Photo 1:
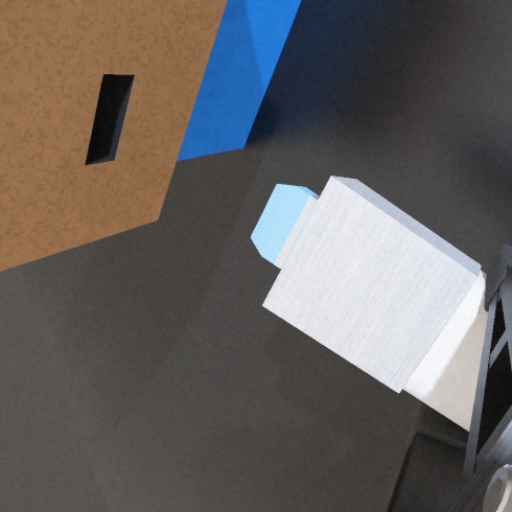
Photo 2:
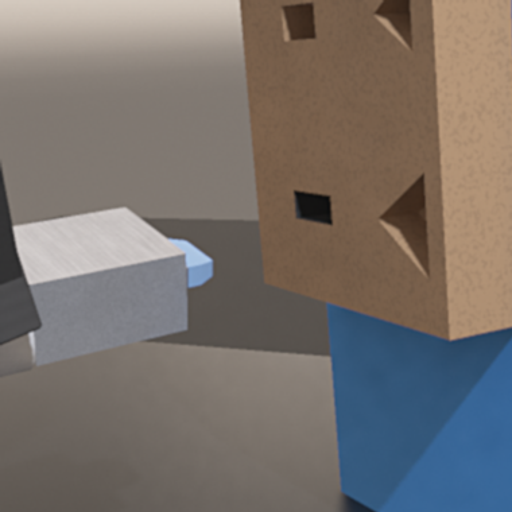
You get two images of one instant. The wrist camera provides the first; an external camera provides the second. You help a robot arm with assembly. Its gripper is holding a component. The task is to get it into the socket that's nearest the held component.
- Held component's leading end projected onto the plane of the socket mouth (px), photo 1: (142, 113)
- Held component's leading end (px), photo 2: (199, 258)
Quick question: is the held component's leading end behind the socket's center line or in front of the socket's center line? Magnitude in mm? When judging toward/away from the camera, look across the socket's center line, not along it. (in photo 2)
0 mm
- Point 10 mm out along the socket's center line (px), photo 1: (156, 157)
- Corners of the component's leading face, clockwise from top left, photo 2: (186, 241), (212, 260), (212, 275), (186, 255)
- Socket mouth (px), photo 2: (312, 207)
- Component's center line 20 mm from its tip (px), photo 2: (111, 276)
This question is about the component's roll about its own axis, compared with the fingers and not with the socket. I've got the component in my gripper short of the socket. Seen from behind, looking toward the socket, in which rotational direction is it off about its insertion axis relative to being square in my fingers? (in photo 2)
Clockwise
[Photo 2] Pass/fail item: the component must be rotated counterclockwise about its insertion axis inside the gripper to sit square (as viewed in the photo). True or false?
True
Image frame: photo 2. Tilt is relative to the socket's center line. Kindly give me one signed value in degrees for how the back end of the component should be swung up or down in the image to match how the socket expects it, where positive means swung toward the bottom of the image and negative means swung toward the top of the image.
-3°
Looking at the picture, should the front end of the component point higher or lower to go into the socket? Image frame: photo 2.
lower
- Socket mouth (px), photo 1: (109, 121)
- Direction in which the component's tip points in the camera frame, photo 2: [0.79, -0.22, 0.58]
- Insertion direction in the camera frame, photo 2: [0.83, -0.17, 0.54]
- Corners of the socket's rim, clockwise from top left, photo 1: (103, 74), (134, 74), (114, 160), (84, 165)
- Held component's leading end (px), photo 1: (267, 210)
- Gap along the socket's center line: 29 mm
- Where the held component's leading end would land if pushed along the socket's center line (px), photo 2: (317, 240)
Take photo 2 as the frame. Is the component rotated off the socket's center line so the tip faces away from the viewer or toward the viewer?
Away
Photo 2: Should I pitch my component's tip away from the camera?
No.
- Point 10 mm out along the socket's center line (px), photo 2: (273, 212)
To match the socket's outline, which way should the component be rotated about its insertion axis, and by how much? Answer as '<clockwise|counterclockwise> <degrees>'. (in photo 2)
counterclockwise 15
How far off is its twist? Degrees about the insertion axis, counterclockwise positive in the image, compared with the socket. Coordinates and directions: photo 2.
-15
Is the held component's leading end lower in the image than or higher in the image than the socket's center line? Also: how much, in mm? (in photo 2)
Lower, 8 mm
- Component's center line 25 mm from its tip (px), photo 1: (373, 281)
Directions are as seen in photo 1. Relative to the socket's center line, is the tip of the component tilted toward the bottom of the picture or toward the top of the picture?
Down
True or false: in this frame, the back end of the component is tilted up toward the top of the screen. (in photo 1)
True
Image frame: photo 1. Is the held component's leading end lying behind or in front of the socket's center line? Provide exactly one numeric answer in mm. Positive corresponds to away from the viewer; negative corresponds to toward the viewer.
6
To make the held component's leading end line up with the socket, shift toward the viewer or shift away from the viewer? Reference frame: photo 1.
Toward
